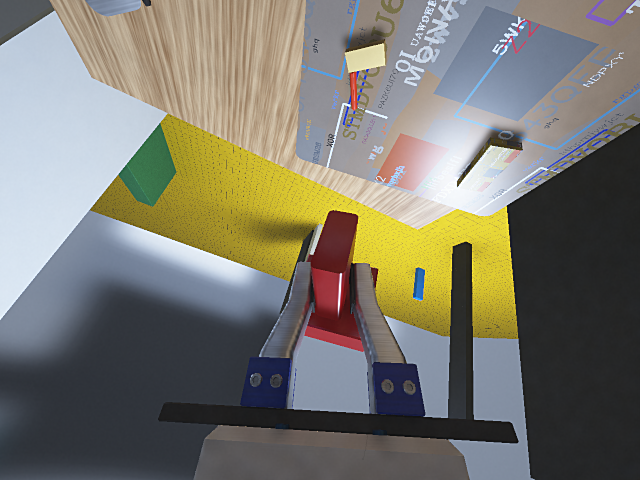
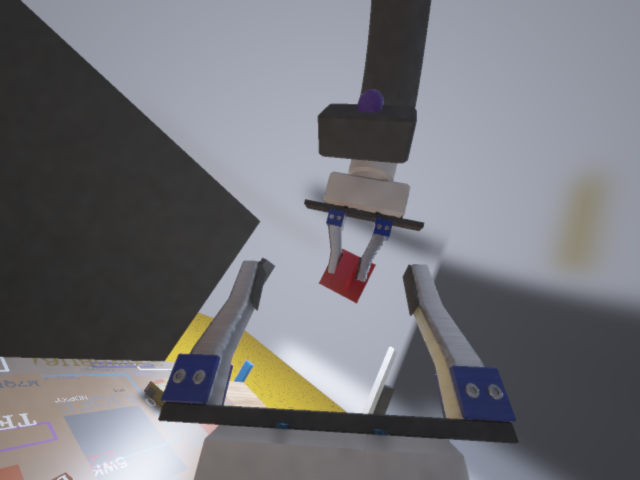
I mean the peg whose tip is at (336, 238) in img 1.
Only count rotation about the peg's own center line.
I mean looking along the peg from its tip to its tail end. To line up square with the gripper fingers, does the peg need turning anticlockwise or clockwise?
Anticlockwise
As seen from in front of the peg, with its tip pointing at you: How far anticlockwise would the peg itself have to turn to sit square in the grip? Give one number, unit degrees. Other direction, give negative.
+13
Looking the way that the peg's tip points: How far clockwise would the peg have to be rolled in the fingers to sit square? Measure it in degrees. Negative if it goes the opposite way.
+13
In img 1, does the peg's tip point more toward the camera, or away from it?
Toward
